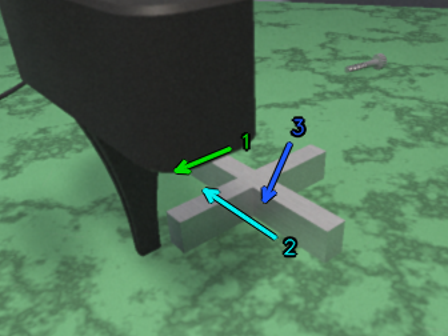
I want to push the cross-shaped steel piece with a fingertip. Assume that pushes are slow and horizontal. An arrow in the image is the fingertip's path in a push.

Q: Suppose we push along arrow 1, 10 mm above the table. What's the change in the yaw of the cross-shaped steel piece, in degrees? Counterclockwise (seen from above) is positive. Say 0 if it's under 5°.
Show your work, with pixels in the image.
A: The push goes from (229, 149) to (176, 170).
In the image, it goes mostly left.
The center of mass is at (254, 193).
The push's line passes above the center of mass.
Pushing left, above the center of mass, turns it counterclockwise.
Answer: 22
